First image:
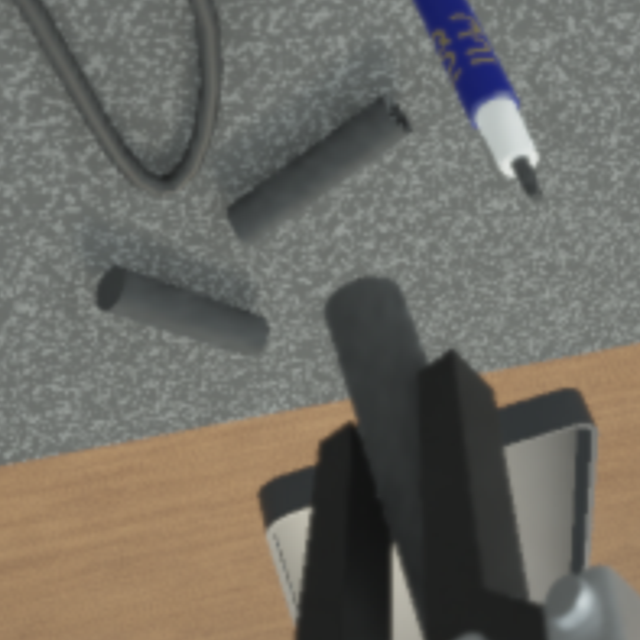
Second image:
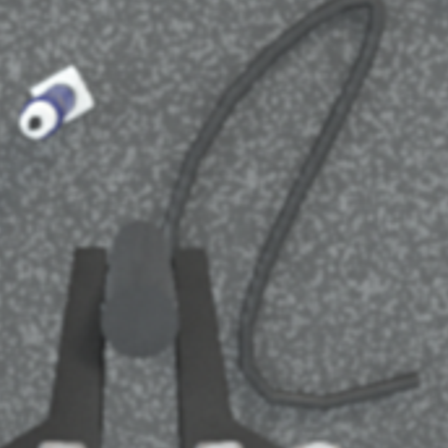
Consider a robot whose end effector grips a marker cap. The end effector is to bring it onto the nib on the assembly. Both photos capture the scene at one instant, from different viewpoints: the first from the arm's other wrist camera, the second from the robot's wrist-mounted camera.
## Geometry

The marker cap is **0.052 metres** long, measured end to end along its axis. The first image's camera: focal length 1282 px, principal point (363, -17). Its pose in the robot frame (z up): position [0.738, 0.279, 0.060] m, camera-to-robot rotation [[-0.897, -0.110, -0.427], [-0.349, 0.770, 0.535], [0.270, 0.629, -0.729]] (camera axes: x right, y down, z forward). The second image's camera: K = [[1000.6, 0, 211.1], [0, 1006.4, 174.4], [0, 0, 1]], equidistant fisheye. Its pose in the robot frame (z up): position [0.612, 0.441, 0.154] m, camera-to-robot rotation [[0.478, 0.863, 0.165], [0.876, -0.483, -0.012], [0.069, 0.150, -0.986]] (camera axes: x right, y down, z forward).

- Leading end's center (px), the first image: (362, 301)
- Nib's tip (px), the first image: (536, 197)
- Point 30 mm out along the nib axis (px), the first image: (612, 349)
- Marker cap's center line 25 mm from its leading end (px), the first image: (412, 450)
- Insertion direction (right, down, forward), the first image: [-0.27, -0.63, 0.73]
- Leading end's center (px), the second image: (140, 248)
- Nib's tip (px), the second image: (31, 126)
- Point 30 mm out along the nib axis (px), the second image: (14, 142)
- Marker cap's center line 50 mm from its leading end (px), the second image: (140, 319)
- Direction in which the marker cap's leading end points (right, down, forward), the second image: [-0.07, -0.15, 0.99]
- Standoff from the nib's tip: 1.41 cm
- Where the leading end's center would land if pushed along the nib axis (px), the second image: (140, 234)
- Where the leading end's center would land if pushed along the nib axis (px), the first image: (338, 228)

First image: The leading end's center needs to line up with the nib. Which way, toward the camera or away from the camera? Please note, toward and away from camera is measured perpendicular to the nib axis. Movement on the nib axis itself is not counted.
Away

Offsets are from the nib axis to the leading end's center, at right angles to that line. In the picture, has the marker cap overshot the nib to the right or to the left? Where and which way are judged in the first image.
It has overshot to the left.

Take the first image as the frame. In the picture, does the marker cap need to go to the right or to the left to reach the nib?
It needs to go to the right.
